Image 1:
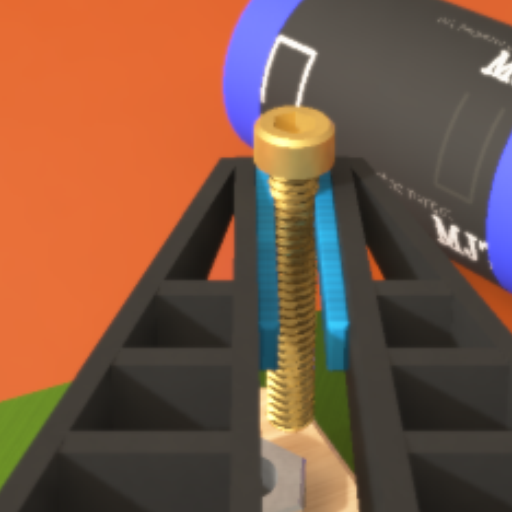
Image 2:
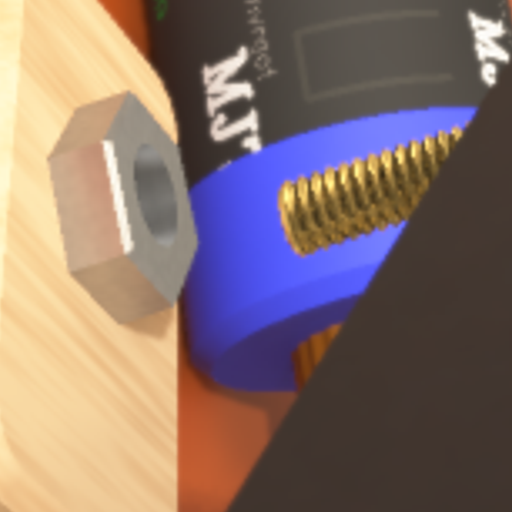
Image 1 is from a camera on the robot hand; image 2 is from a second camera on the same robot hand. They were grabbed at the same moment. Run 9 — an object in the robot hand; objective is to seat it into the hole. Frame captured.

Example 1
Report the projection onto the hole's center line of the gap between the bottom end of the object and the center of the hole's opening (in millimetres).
7.7 mm
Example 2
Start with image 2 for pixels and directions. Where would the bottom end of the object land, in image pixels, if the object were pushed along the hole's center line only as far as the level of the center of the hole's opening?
(181, 255)
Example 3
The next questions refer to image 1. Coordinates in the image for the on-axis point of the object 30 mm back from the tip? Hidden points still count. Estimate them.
(294, 149)
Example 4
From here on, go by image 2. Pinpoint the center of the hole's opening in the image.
(156, 194)
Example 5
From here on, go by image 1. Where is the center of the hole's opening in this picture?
(246, 476)
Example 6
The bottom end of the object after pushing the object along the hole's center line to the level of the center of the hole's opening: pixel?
(289, 480)
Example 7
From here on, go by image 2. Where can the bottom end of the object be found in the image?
(291, 219)
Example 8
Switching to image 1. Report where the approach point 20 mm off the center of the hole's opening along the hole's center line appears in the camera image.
(247, 307)
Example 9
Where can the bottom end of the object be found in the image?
(290, 416)
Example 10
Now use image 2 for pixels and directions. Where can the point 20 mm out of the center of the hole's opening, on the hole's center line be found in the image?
(446, 99)
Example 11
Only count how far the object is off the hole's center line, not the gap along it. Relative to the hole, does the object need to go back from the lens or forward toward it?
Forward toward the lens, 1.7 mm.
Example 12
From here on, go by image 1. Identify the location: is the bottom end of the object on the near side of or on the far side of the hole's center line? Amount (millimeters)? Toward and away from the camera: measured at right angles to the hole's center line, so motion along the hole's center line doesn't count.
Near side, 0.5 mm
